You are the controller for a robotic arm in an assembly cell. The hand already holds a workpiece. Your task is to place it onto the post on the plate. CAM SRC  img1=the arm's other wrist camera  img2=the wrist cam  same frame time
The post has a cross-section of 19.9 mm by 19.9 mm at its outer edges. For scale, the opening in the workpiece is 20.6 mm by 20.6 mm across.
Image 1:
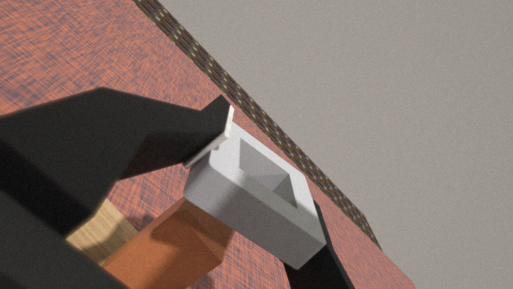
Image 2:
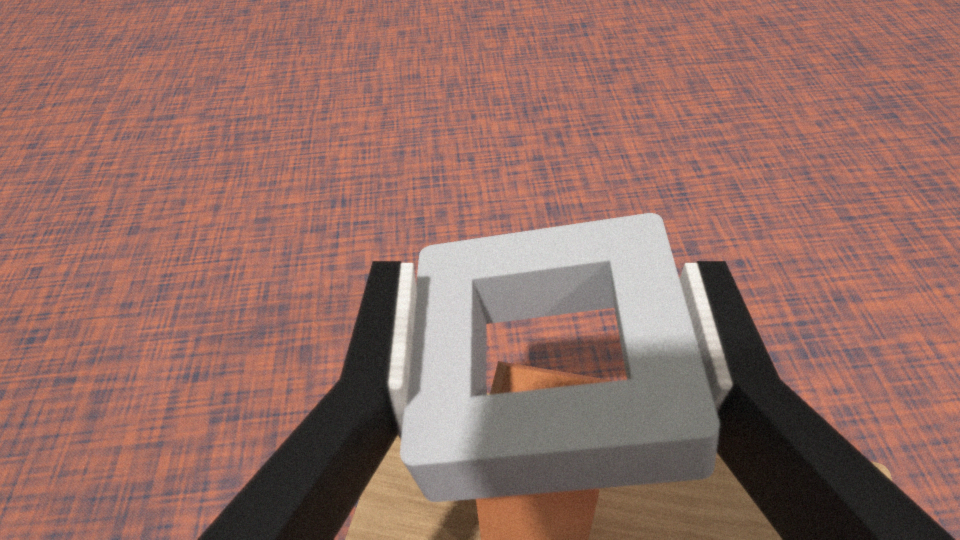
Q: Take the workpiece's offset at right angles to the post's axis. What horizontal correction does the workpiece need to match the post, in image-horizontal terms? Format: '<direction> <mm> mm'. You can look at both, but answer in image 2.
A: left 0.9 mm
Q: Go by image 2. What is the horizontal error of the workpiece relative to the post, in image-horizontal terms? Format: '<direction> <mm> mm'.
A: right 0.9 mm
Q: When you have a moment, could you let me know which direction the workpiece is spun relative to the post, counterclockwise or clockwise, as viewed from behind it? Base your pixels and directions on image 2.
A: Counterclockwise
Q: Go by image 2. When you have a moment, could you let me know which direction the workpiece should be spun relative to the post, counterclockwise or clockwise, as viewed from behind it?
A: Clockwise
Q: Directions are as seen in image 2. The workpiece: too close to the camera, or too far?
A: Too far
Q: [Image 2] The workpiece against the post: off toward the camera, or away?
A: away
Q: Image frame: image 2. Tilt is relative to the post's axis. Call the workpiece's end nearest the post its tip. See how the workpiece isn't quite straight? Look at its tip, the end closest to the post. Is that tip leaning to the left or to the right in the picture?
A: Right
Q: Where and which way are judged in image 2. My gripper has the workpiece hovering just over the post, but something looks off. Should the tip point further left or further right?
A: Further left.
